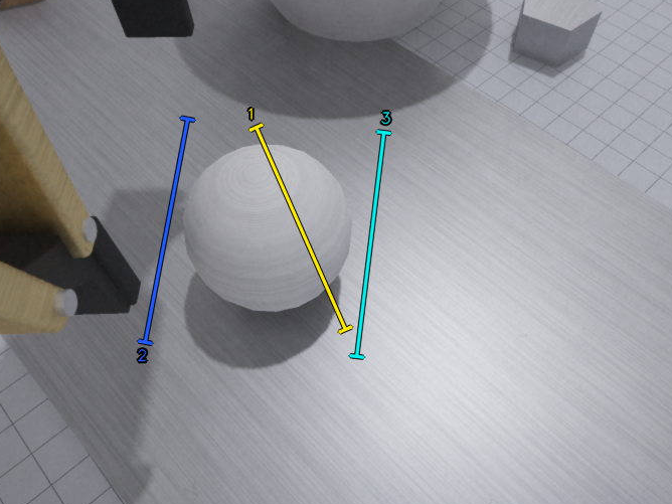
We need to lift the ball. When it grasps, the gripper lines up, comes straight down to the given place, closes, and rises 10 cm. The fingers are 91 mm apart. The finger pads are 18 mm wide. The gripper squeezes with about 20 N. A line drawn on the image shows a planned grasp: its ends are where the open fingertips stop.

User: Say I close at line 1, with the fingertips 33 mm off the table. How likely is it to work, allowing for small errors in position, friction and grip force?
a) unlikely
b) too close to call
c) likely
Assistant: c
